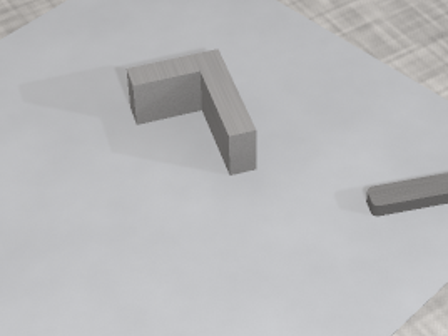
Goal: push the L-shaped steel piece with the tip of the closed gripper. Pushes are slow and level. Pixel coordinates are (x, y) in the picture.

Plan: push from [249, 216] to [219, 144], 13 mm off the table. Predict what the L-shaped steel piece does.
It slides along with almost no turn.
